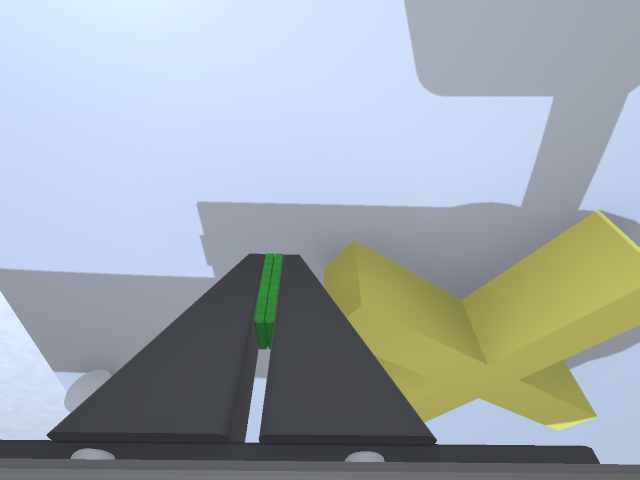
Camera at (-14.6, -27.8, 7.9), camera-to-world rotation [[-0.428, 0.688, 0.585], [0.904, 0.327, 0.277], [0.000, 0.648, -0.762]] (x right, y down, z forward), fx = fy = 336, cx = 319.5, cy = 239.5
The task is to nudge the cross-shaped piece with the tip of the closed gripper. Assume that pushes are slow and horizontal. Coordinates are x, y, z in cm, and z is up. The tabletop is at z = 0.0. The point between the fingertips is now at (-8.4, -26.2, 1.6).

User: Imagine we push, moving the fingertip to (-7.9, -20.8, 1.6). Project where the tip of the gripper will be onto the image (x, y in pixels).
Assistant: (430, 330)

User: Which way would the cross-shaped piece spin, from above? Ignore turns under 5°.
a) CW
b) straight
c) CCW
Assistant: b
